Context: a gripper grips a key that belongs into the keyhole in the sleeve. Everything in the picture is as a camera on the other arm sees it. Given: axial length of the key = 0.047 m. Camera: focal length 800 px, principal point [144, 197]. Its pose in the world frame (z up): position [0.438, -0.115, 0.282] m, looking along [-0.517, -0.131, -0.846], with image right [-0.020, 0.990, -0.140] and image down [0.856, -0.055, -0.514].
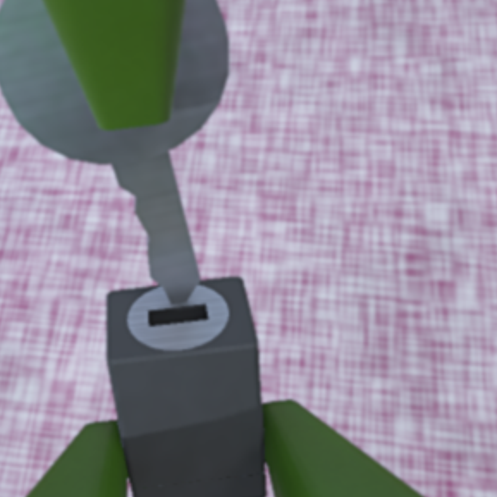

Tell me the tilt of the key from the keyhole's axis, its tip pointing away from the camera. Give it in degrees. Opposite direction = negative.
0
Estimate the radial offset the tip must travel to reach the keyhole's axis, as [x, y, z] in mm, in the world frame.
[3.0, 0.1, 1.5]
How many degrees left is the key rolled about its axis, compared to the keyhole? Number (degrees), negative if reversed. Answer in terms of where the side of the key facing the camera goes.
0
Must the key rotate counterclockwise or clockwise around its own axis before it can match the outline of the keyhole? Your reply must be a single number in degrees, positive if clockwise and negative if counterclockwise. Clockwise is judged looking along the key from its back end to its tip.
0
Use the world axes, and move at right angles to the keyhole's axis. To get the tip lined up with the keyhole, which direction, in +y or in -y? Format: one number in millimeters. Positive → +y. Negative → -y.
0.1
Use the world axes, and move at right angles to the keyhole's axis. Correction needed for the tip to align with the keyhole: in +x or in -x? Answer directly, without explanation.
+x
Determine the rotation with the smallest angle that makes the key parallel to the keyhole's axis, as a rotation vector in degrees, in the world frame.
[-6, -1, -3]
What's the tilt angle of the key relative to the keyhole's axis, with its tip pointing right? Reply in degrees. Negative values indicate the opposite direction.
7
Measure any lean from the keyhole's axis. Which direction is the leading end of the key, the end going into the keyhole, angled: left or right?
right
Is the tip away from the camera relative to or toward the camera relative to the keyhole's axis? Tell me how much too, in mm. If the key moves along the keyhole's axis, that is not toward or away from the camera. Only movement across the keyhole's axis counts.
away, 3.3 mm
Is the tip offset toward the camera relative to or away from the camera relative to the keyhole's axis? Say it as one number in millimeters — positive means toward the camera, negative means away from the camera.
-3.3
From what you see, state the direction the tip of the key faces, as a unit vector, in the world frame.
[0.43, 0.11, -0.89]
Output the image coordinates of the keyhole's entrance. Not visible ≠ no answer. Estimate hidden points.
[177, 315]
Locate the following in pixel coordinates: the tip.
[178, 296]
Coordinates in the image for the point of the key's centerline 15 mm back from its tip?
[152, 203]
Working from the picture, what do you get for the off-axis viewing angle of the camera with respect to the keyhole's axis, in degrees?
50 degrees
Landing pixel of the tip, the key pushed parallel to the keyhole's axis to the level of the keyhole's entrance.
[178, 298]
